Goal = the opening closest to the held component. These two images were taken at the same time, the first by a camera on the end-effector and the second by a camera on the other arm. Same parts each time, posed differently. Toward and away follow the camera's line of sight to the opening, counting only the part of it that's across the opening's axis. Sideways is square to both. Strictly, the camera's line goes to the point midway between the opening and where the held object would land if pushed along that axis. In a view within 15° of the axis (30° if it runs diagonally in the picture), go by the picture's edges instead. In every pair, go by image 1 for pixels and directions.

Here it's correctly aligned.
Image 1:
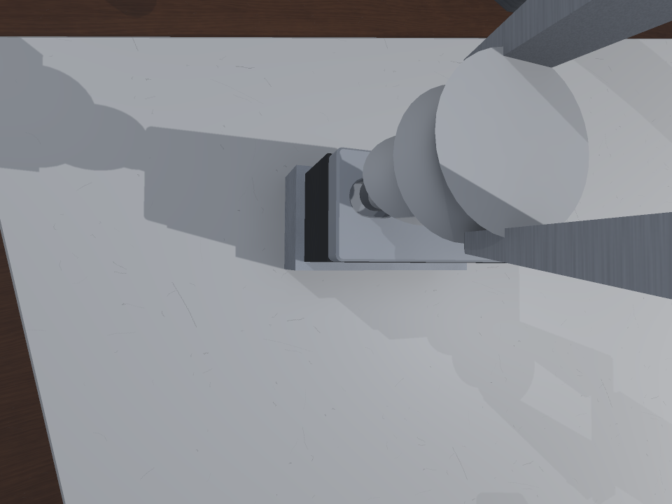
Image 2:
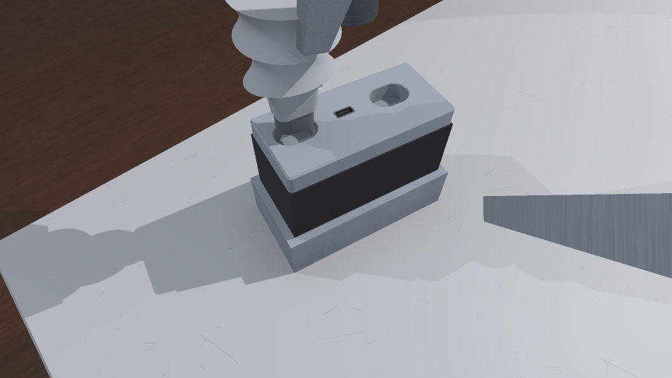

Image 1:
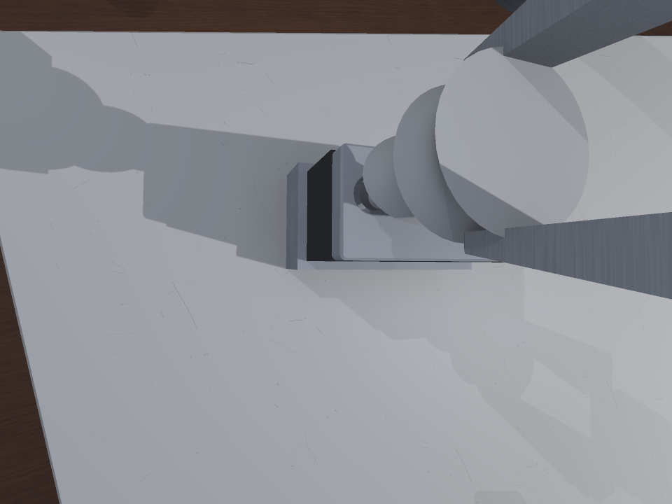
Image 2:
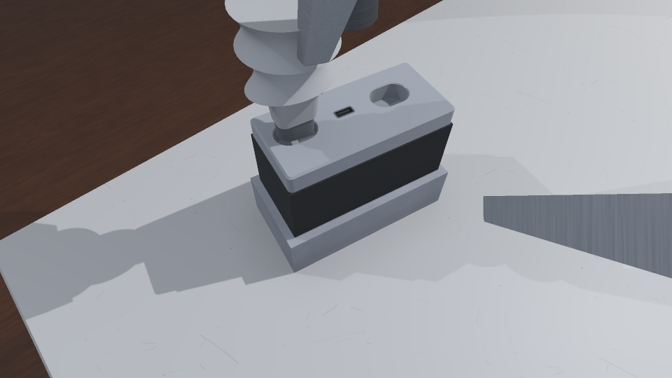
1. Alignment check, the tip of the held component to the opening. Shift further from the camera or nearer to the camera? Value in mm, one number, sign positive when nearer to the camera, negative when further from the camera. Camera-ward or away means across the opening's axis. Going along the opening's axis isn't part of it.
-0.4
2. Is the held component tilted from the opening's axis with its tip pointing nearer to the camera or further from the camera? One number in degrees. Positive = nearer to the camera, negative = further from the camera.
0
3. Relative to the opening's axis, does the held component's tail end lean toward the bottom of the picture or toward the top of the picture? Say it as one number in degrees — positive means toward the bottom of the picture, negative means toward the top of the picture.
0
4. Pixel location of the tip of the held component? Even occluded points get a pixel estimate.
x=381, y=195
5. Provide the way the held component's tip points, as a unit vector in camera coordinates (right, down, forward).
[-0.33, 0.03, 0.94]
